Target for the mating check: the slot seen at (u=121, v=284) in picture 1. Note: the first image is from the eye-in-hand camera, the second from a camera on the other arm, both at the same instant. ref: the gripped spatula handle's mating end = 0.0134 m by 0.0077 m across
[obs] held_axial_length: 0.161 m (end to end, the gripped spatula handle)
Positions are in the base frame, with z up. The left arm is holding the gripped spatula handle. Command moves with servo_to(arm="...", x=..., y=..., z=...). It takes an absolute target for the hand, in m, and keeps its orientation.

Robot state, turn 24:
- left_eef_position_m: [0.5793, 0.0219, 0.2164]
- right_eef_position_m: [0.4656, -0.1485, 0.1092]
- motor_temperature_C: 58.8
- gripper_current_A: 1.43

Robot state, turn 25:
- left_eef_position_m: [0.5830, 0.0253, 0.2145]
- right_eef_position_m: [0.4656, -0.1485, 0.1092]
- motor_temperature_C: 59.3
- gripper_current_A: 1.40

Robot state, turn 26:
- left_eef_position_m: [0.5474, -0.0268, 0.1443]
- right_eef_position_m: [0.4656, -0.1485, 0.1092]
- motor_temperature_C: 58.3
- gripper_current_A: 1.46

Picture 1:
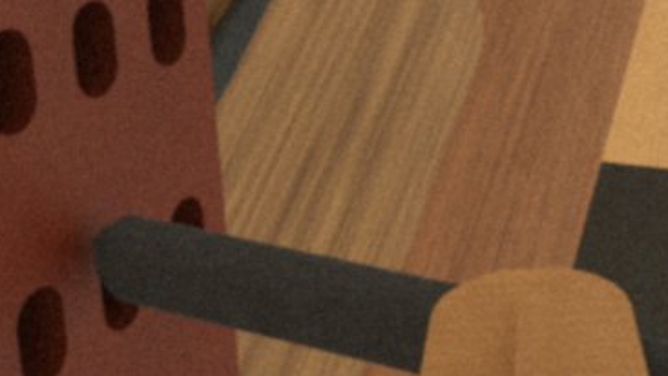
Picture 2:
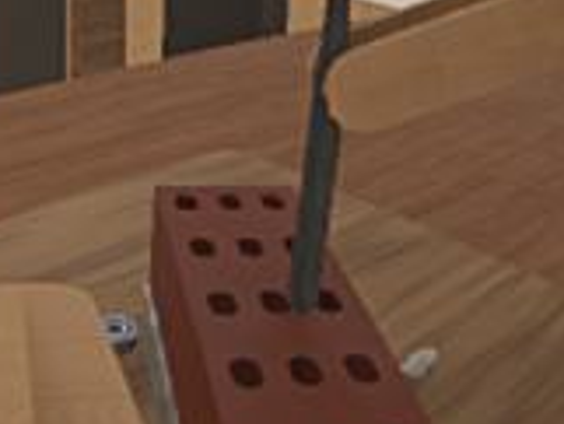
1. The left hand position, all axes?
[0.5474, -0.0268, 0.1443]
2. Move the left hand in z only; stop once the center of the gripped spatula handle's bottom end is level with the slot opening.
servo_to(arm="left", x=0.5474, y=-0.0268, z=0.1417)
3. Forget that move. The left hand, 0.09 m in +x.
servo_to(arm="left", x=0.6374, y=-0.0268, z=0.1443)
